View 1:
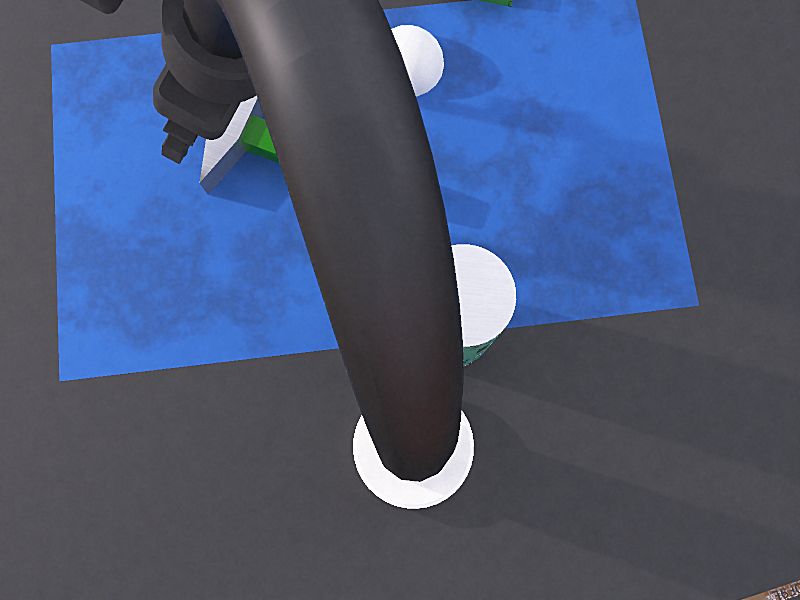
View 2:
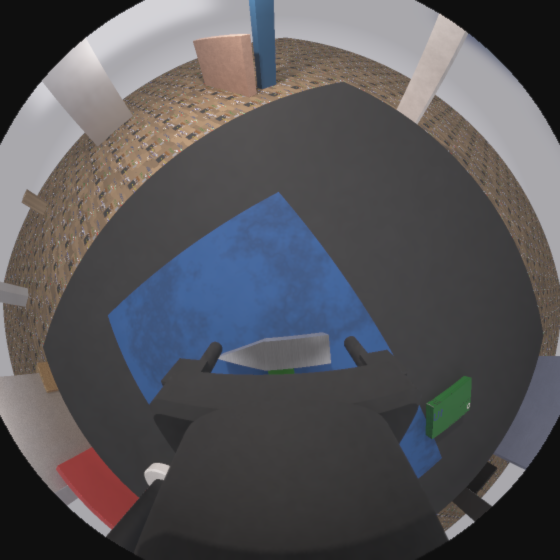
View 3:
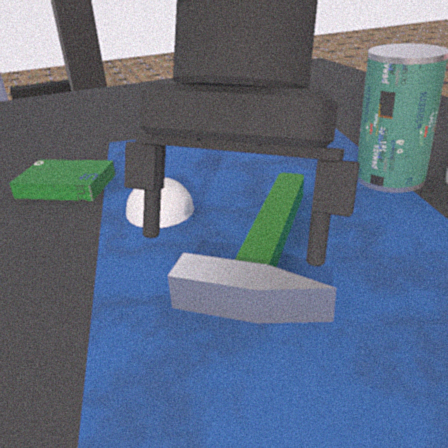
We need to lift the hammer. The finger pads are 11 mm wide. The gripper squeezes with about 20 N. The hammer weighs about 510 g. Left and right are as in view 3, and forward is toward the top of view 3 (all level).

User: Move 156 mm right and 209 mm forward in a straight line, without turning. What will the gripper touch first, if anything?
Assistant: The can
